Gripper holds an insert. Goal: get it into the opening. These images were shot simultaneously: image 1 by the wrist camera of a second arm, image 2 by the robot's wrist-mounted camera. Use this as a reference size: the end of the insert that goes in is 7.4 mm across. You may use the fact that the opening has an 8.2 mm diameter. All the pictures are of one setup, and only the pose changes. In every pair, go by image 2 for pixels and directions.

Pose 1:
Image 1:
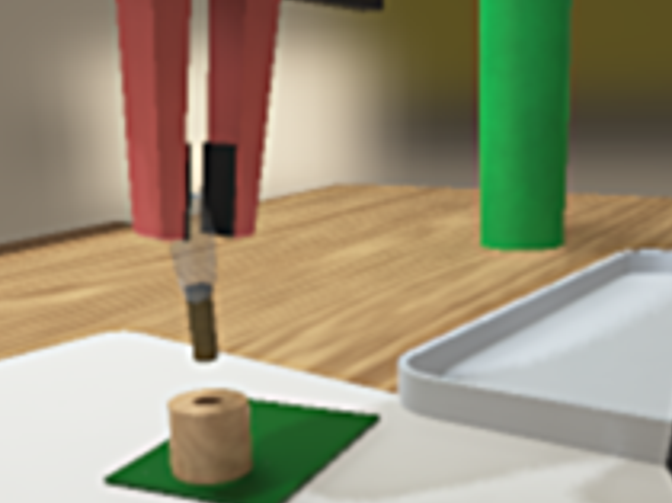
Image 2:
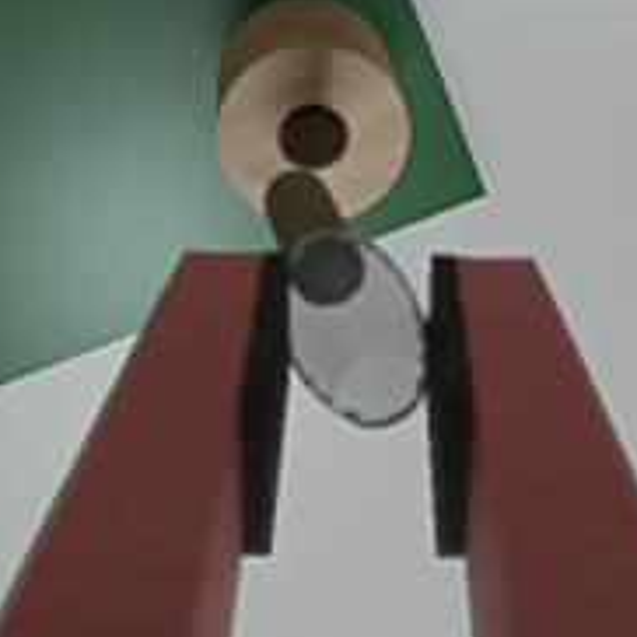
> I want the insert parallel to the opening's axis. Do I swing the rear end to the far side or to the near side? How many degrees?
4° to the far side
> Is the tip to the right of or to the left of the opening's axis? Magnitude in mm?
2.9 mm left
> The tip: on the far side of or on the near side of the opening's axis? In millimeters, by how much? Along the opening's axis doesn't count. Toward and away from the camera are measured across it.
2.7 mm to the far side
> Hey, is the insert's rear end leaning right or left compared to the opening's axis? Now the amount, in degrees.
6° right
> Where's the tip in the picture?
(296, 199)

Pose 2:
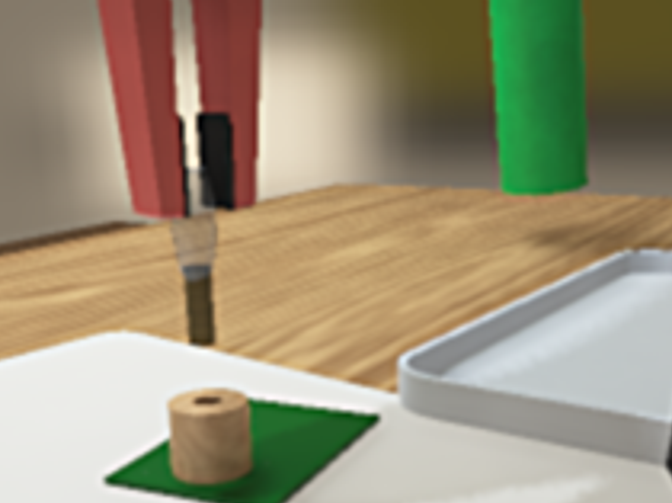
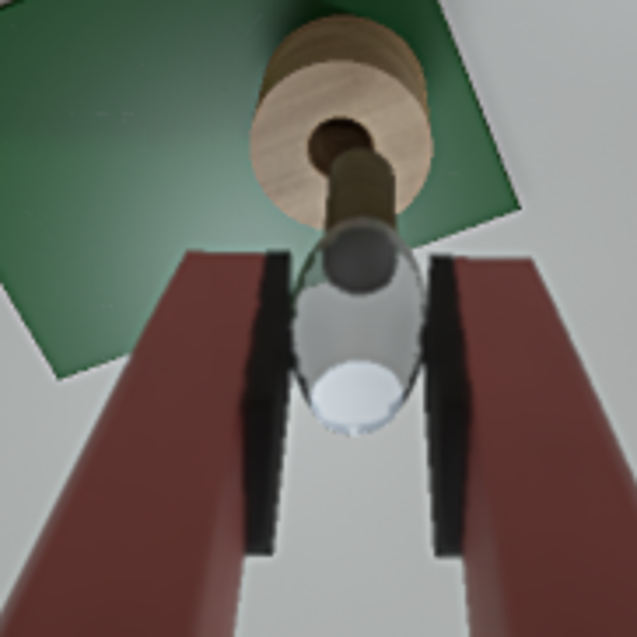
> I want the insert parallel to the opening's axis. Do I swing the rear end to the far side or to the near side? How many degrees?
0°
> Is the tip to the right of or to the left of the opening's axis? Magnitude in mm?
2.5 mm right
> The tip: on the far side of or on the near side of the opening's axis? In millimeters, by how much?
3.5 mm to the near side
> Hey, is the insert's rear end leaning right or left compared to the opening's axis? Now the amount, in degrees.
0°
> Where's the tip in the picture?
(361, 178)
